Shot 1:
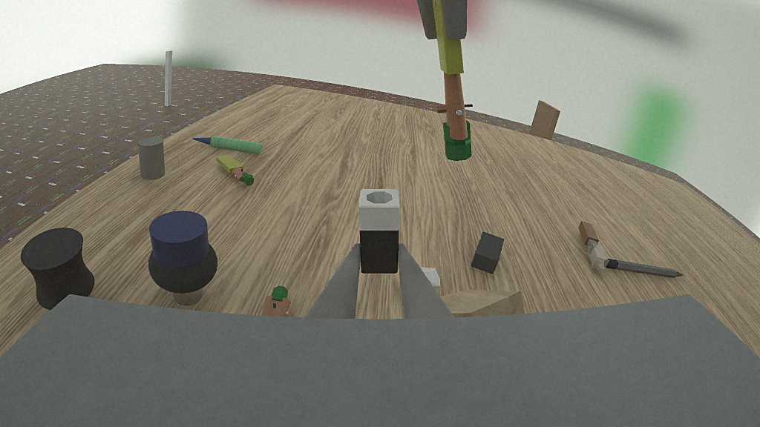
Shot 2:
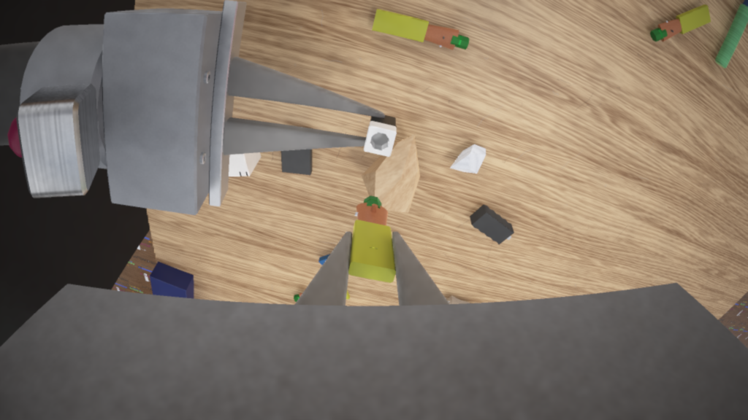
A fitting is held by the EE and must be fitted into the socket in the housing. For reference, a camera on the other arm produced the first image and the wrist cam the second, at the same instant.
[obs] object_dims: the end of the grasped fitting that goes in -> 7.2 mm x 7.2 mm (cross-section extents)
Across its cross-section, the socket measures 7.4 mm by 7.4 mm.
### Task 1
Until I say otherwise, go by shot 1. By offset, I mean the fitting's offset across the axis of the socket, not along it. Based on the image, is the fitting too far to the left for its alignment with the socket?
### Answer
No
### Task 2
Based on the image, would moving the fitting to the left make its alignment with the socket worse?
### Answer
No
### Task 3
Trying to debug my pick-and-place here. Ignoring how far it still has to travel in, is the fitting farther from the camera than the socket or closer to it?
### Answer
Farther
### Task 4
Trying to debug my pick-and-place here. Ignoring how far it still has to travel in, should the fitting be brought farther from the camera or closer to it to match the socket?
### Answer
Closer
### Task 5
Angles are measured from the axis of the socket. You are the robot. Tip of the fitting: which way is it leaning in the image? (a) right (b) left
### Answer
a
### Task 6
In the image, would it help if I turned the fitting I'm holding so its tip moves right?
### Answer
No
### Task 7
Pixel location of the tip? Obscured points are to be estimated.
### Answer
(458, 156)
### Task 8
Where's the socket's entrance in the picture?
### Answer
(379, 197)
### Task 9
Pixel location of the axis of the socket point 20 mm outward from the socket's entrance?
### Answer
(379, 131)
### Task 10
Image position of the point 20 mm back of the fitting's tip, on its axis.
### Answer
(453, 88)
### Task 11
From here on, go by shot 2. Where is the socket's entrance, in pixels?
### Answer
(379, 141)
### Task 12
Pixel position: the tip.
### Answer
(372, 204)
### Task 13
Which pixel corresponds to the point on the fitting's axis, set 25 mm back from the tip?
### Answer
(372, 229)
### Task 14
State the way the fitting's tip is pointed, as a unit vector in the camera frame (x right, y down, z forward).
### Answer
[0.00, -0.36, 0.93]
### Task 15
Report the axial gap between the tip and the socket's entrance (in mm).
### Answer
12.0
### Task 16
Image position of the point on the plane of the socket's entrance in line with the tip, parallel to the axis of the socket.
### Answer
(373, 191)
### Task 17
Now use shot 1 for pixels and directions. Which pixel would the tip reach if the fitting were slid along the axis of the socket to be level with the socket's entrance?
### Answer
(454, 193)
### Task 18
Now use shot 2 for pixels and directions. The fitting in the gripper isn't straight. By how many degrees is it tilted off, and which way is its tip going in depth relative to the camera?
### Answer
8.0°, tip away from the camera
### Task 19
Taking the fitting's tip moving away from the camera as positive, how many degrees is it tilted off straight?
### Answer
8.0°
